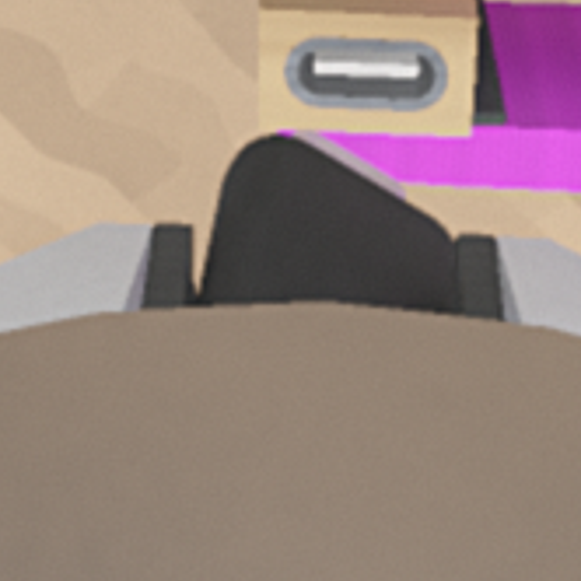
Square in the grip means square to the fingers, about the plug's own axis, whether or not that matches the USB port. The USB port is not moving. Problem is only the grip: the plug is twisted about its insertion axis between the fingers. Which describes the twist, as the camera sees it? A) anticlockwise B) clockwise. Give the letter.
B

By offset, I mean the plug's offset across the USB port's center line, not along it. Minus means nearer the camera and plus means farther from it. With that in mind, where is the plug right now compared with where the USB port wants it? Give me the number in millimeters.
+2.4 mm

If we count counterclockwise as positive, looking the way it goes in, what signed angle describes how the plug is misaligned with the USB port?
-30°

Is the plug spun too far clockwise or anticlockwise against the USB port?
clockwise

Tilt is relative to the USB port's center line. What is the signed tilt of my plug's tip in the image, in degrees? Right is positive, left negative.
3°

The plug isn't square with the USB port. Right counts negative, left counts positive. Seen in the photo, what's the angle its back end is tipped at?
3°

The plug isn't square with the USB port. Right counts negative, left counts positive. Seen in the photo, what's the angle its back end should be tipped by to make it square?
-3°

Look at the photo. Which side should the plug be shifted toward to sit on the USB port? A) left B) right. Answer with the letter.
B

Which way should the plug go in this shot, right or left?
It should go right.

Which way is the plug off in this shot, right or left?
It's off to the left.
